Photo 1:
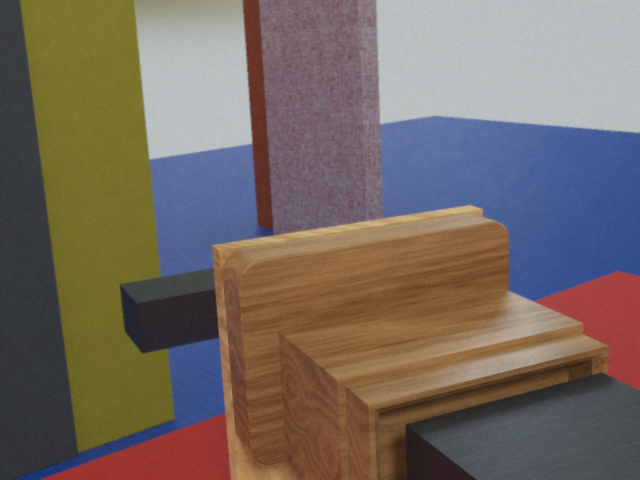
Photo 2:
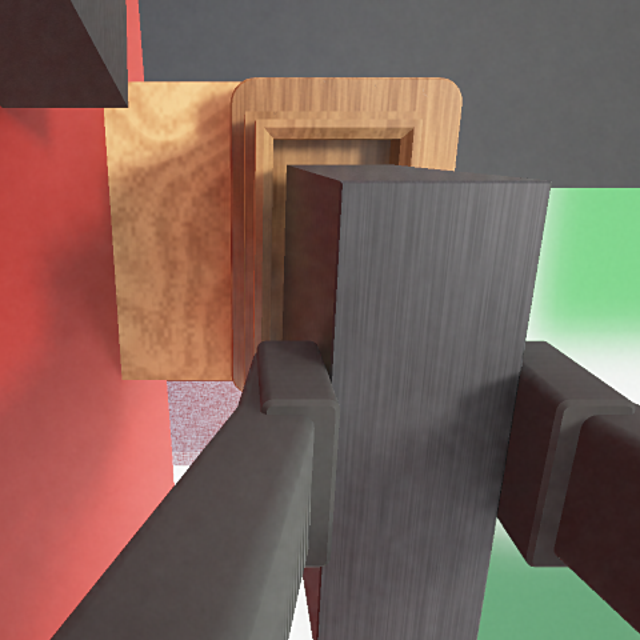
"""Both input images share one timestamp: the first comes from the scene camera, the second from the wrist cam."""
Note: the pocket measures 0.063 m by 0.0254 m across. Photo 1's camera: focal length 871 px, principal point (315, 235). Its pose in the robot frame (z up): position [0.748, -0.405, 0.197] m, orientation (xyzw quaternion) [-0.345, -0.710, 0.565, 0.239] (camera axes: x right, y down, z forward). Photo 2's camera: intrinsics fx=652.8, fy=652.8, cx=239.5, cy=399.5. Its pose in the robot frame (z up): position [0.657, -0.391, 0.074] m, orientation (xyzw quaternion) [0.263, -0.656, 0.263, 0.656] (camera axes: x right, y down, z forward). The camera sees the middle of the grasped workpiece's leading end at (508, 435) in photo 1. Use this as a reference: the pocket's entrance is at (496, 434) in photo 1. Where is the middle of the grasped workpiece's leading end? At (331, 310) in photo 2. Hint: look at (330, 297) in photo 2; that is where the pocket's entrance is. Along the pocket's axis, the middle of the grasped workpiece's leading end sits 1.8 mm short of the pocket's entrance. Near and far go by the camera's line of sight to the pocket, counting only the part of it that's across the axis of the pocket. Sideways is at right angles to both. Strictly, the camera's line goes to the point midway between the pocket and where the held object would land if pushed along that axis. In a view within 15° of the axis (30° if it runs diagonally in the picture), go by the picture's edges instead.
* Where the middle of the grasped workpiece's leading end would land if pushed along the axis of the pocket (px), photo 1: (504, 432)
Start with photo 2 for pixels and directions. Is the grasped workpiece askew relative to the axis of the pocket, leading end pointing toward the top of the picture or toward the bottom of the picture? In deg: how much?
0°
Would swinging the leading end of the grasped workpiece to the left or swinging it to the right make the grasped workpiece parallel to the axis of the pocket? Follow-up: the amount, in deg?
0°
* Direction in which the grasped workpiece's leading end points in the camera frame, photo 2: [-0.01, -0.36, 0.93]
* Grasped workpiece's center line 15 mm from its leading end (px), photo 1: (547, 461)
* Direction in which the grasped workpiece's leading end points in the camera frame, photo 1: [-0.41, -0.20, 0.89]
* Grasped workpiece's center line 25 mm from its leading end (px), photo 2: (351, 342)
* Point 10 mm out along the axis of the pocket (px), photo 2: (337, 307)
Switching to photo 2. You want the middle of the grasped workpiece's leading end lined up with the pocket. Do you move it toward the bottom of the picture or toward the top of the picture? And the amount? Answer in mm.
Up, 2 mm
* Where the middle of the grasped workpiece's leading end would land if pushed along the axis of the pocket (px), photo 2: (330, 308)
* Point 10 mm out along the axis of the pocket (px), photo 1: (520, 451)
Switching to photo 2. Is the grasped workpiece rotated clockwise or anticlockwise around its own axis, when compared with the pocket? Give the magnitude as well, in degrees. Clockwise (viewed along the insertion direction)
0°
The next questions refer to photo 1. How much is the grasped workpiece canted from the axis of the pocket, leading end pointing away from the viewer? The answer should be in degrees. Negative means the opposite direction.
0
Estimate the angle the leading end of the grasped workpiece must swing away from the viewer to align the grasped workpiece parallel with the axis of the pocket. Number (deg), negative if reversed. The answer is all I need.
0
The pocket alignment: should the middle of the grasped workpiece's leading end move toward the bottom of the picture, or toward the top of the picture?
Down
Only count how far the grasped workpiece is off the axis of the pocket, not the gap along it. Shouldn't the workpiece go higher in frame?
No
